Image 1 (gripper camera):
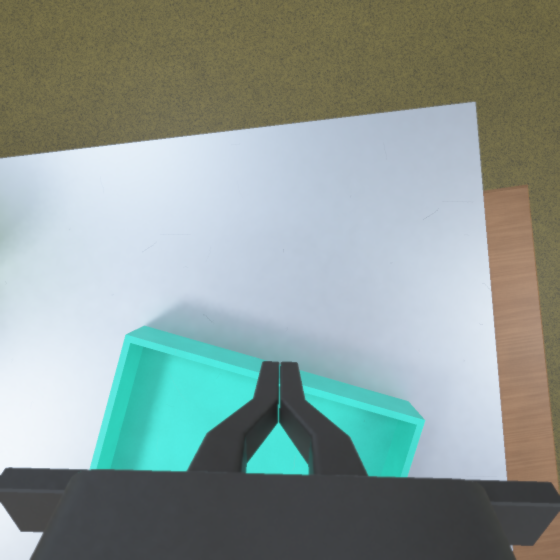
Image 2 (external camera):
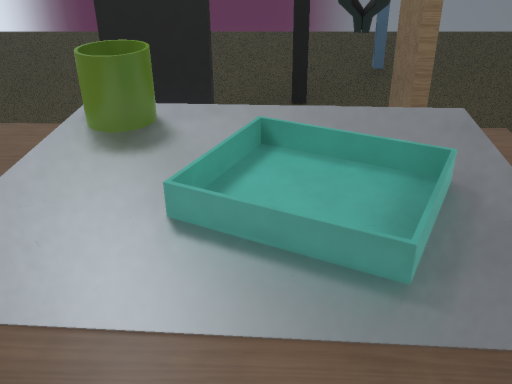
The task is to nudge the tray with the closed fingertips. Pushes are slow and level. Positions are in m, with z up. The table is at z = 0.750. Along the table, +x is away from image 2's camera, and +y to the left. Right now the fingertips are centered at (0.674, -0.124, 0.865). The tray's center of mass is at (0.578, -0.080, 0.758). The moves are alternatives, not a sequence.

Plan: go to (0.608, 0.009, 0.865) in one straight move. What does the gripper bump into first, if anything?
Nothing

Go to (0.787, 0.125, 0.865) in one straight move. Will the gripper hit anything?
No

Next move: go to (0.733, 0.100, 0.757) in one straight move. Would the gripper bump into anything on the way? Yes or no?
Yes

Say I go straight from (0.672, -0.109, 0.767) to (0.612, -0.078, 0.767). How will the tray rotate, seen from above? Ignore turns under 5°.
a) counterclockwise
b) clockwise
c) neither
a

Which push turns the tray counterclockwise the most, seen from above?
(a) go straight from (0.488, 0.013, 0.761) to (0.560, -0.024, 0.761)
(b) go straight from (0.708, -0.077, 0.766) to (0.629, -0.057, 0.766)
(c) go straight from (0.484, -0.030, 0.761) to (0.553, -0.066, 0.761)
(b)

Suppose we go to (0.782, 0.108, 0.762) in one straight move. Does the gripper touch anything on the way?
Yes.
